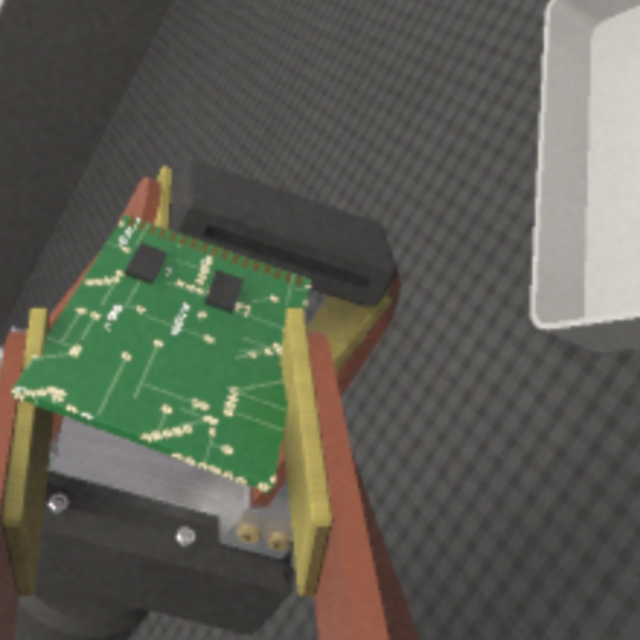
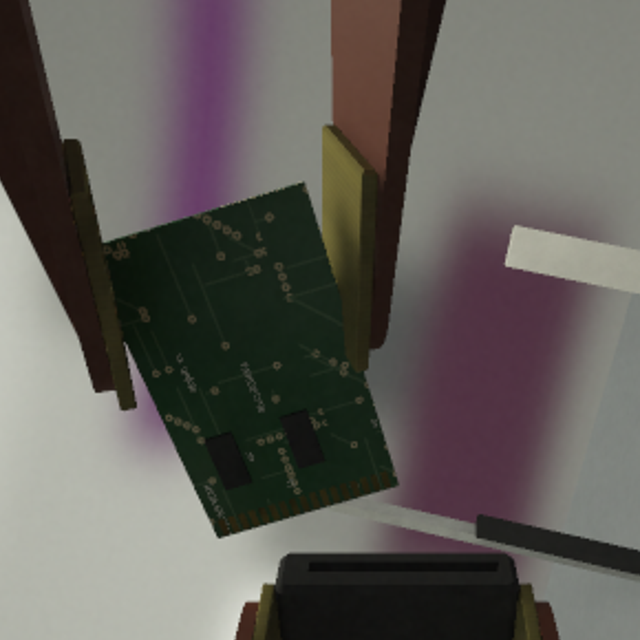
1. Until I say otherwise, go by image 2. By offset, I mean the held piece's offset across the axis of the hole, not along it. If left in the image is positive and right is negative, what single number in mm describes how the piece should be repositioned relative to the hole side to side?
-18.0 mm
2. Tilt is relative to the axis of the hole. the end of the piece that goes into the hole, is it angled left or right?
right
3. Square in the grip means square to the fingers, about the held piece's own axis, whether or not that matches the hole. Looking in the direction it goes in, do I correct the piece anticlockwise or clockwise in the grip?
anticlockwise
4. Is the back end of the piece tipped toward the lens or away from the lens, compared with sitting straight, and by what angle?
Away from the lens, 5°
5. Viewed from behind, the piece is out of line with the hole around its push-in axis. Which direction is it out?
Counterclockwise
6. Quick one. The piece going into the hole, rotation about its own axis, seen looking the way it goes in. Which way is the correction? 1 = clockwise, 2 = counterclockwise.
1
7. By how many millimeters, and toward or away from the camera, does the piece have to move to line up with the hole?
4.8 mm toward the camera.
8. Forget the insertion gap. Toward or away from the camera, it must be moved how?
Toward the camera
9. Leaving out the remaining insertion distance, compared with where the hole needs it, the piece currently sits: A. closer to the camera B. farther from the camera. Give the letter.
B
